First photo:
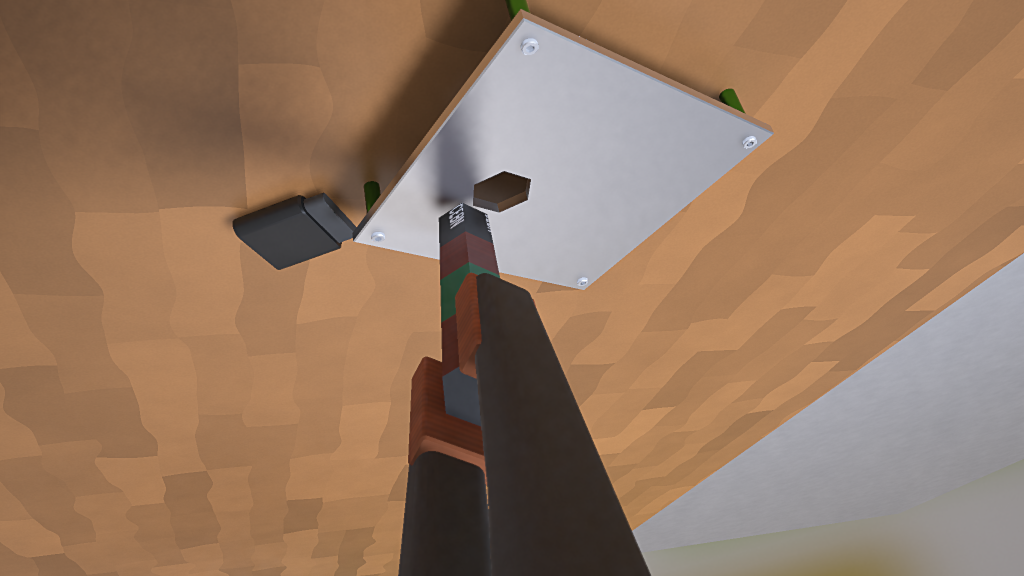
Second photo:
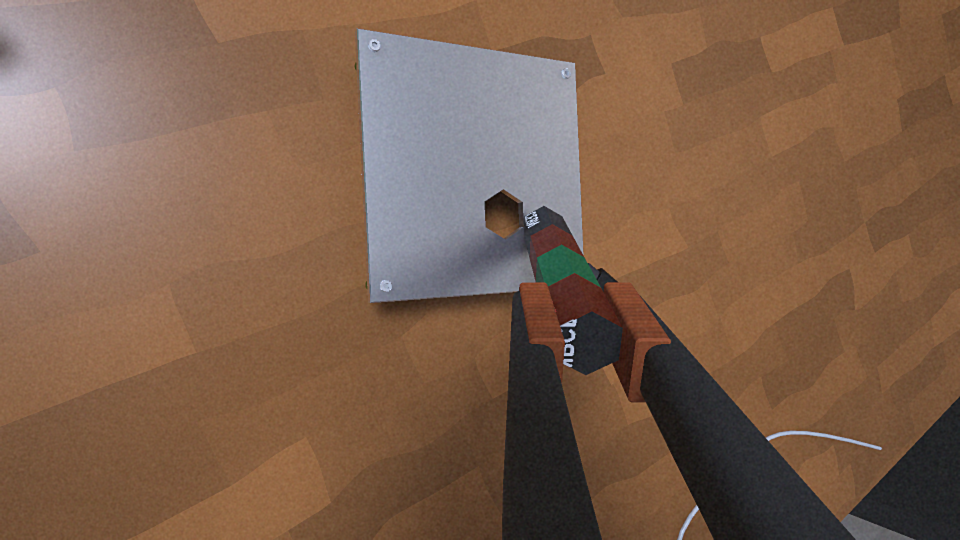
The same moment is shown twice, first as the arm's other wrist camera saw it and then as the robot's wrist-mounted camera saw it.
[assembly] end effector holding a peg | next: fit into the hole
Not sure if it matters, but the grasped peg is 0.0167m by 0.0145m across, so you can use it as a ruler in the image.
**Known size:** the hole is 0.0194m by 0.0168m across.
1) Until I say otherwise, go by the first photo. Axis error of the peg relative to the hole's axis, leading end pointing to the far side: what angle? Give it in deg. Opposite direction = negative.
34

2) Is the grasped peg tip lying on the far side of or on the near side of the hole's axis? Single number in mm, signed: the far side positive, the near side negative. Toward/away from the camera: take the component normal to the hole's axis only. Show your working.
The first photo: leading end at [464, 229], hole at [501, 192]
The second photo: leading end at [542, 226], hole at [504, 214]
Let g be the gap along the axis, d the offset away from the first photo's camera, and s the offset to the right in the first photo
s ≈ -13.1 mm
In the first photo it looks 8.0 mm out along the axis: 0.79 g + 0.61 d + 0.02 s = 8.0
In the second photo it looks 7.9 mm across the axis (down is positive): -0.49 d - 0.87 s = 7.9
Solving: g = 4.9 mm, d = 7.1 mm
=> 7.1

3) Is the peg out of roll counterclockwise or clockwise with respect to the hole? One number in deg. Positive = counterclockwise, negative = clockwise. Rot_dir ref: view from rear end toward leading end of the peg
2
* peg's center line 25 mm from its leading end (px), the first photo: [467, 262]
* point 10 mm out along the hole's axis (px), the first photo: [508, 219]
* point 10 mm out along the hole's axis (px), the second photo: [517, 211]
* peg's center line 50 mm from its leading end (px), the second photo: [562, 277]
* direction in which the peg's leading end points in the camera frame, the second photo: [0.00, -0.38, 0.92]
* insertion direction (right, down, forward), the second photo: [-0.43, 0.01, 0.90]
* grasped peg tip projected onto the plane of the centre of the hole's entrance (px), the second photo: [536, 227]
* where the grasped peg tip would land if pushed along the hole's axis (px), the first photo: [461, 216]

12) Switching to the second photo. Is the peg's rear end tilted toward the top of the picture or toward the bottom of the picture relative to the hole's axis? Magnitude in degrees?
down, 17°

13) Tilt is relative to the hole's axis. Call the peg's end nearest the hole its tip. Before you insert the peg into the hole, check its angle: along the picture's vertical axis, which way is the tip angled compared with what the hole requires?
Up
